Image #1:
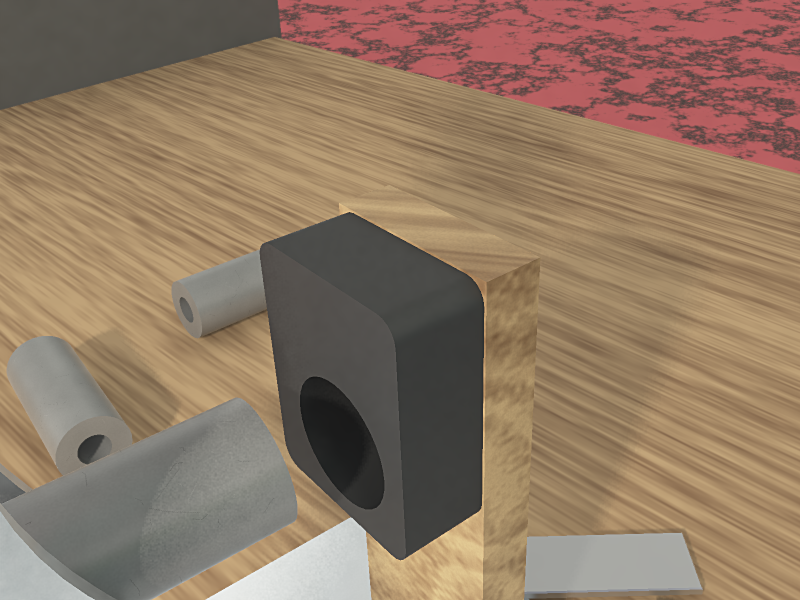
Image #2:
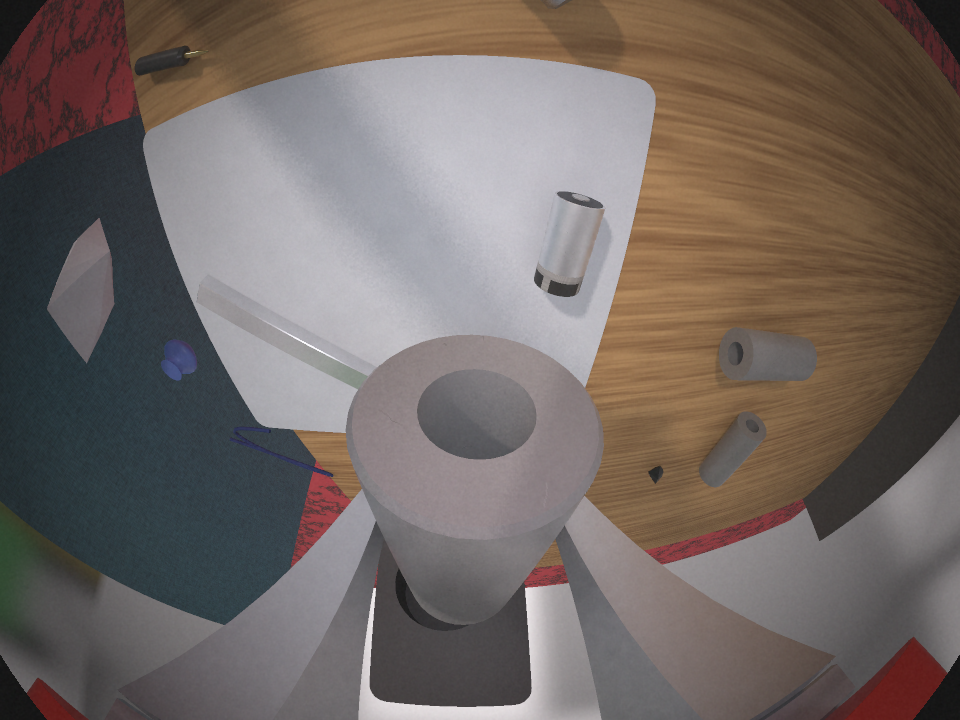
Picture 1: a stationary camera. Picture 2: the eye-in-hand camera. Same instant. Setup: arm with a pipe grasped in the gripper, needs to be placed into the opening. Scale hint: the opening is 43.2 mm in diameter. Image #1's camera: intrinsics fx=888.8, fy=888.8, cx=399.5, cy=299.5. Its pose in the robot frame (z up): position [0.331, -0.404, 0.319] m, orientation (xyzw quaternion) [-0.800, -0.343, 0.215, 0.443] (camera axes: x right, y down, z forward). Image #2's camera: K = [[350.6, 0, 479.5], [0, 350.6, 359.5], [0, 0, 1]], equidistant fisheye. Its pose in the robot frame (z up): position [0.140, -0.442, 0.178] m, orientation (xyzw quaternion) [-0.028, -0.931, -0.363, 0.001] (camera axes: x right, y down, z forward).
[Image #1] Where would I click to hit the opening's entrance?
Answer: [340, 443]
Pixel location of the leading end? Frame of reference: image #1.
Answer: [262, 460]
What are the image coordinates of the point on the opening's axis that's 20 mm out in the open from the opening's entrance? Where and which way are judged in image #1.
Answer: [282, 473]
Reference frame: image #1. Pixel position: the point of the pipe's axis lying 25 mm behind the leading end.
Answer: [183, 499]
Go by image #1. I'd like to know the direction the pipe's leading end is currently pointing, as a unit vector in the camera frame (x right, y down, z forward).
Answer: [0.81, -0.36, 0.46]
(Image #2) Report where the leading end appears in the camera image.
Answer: [462, 575]
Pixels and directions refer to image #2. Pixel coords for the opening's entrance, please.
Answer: [444, 584]
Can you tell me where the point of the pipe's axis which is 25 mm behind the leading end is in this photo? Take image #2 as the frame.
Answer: [463, 556]
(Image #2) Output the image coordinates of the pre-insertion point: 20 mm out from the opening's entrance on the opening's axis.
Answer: [440, 574]
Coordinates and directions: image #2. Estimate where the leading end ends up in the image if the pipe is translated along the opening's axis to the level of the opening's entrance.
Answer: [463, 585]
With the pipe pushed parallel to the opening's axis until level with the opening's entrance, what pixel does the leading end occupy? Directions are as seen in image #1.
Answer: [324, 428]
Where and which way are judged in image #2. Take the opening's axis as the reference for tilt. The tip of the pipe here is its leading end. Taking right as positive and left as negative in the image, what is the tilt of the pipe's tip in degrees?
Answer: -3°
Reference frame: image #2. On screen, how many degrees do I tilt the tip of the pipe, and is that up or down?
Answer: 2°, up
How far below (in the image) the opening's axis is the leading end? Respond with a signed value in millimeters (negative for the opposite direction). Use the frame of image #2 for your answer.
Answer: +0.2
